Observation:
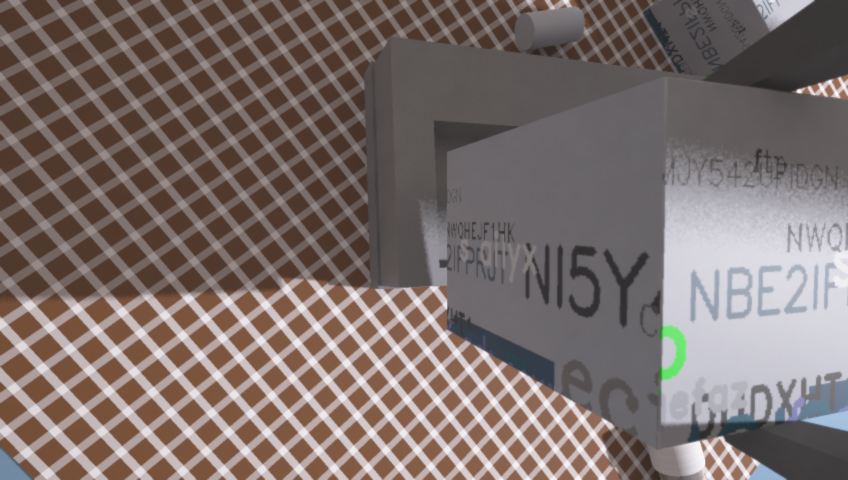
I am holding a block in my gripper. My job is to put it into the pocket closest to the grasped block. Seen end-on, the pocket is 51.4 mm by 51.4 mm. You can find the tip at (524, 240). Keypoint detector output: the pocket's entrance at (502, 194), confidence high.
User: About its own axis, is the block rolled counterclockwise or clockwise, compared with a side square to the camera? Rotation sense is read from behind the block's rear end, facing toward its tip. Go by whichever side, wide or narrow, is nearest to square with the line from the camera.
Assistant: counterclockwise
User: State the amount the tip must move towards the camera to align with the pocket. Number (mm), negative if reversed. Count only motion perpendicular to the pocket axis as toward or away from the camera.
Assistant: -15.2
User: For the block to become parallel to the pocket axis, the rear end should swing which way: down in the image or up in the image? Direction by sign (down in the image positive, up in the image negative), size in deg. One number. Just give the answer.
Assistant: -6
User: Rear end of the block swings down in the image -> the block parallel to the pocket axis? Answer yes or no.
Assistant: no
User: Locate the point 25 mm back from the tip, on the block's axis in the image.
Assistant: (579, 244)
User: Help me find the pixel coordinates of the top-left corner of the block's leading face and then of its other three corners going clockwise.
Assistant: (446, 151), (594, 158), (592, 317), (446, 329)
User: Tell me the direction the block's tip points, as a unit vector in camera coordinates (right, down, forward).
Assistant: [-0.33, -0.04, 0.94]
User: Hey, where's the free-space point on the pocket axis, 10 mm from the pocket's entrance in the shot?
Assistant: (516, 190)
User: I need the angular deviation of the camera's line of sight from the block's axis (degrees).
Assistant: 31
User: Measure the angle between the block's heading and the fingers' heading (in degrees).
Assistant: 6
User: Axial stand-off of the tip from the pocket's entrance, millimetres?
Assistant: 33.1 mm
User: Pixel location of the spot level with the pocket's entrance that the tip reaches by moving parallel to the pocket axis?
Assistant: (475, 246)
